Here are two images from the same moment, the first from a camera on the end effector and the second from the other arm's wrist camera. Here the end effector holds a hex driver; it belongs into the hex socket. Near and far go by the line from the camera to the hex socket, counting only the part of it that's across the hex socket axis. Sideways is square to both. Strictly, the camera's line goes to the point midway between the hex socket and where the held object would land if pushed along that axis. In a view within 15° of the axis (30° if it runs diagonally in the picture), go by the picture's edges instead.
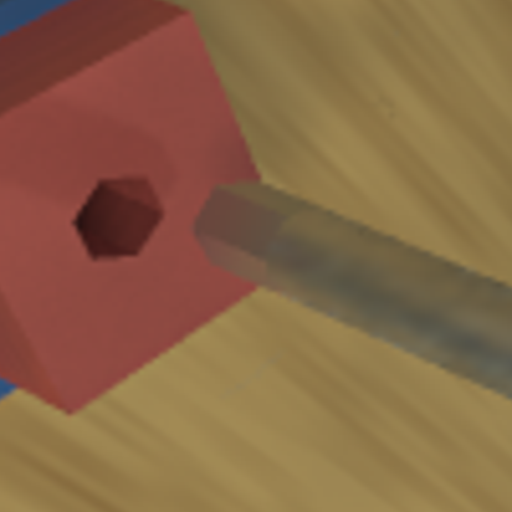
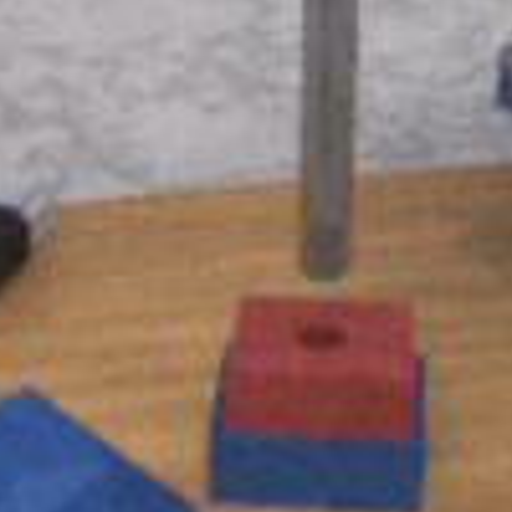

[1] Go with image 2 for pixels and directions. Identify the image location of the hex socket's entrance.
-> (321, 338)
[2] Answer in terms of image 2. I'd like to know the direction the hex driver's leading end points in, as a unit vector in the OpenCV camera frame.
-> [-0.02, 0.79, 0.61]
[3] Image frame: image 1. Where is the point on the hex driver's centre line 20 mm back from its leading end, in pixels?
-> (390, 289)
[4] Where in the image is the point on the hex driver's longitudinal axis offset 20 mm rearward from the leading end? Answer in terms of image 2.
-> (326, 153)
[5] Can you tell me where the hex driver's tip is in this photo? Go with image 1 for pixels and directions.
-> (230, 219)
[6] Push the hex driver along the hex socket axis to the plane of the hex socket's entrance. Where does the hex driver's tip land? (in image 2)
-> (321, 324)
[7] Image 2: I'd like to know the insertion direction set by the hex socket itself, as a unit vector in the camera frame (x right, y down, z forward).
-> [-0.04, 0.79, 0.61]
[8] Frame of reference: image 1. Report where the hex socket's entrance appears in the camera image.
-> (119, 217)
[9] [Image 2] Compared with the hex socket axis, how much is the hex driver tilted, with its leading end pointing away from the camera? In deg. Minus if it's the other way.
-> 0
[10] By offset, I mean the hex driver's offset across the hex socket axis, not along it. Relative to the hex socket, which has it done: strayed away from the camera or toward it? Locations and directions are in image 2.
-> away
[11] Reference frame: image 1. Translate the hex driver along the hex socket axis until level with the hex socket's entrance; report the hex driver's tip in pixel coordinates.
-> (162, 188)
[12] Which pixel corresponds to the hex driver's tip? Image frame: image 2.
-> (323, 273)
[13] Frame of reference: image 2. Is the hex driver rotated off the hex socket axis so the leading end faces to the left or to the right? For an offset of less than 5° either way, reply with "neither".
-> neither
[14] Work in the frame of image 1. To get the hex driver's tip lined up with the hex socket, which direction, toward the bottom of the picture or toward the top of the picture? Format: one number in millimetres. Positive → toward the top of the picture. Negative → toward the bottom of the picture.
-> -3.8
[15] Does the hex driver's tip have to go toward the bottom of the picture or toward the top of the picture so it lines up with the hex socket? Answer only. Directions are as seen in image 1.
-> down
